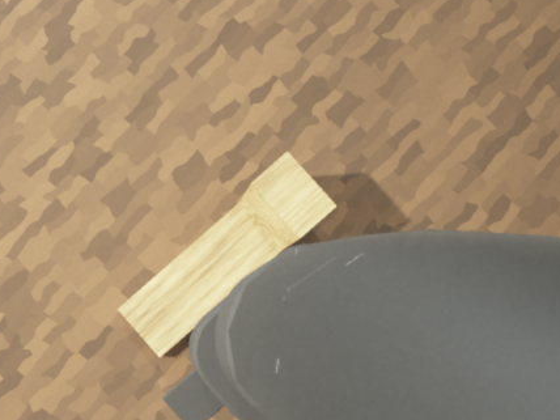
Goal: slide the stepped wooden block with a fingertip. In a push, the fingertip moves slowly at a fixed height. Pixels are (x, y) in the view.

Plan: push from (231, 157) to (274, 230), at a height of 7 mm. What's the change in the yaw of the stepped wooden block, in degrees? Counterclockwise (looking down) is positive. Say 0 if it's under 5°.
-25
